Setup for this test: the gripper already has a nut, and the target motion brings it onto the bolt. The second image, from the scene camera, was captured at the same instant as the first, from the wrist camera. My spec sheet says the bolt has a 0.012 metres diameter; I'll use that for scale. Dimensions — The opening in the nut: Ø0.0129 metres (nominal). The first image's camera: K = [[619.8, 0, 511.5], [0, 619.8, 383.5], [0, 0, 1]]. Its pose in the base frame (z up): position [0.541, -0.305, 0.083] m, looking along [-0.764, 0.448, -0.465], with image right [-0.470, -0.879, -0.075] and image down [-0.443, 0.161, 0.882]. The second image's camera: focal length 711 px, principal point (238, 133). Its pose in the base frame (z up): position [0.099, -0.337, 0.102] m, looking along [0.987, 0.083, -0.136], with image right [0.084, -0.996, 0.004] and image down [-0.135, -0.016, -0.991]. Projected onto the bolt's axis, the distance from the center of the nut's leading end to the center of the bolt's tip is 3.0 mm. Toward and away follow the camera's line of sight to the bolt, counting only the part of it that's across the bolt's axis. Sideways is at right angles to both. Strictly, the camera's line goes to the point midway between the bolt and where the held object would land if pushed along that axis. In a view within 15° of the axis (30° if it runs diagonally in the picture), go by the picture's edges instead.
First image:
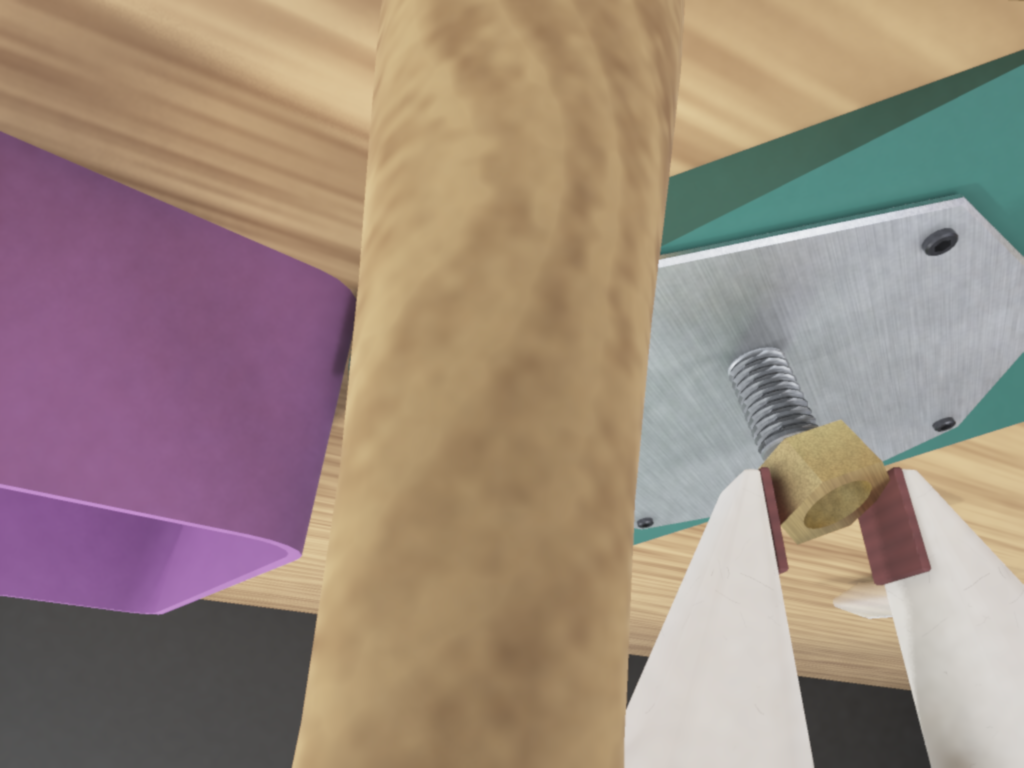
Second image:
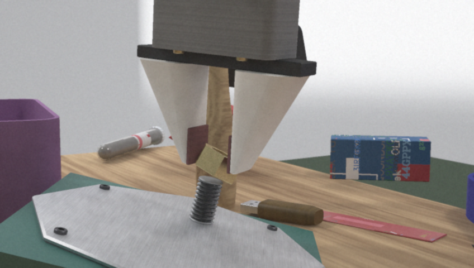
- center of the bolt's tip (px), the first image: (792, 449)
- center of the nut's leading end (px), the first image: (800, 462)
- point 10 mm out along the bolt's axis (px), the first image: (814, 498)
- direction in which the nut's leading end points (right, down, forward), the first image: [-0.30, -0.65, 0.70]
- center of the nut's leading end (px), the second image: (213, 173)
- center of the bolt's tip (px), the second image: (211, 179)
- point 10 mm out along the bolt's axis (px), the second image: (216, 158)
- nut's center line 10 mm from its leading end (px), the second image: (223, 154)
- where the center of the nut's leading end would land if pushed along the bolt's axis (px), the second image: (212, 179)
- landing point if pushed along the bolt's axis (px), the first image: (794, 447)
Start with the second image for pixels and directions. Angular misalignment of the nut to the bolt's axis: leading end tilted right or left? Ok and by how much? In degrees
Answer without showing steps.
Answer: left, 15.2°
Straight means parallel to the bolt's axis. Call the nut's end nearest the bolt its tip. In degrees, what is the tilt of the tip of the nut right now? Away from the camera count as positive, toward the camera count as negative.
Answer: -4.7°
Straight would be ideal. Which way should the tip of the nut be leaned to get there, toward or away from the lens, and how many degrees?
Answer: Away from the lens, 4.7°
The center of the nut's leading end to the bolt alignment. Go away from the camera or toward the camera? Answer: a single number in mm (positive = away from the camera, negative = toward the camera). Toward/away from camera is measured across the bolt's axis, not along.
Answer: -1
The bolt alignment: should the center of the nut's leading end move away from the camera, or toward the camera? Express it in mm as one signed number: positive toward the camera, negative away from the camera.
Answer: 1
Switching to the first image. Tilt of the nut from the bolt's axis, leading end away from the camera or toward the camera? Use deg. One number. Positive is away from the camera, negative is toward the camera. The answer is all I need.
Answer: 5.3
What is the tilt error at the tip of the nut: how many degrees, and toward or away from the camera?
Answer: 5.3° away from the camera
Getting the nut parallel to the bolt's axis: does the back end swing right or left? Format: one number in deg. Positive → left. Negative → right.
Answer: 15.0
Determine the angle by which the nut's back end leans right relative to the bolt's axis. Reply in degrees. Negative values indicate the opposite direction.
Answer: 15.0
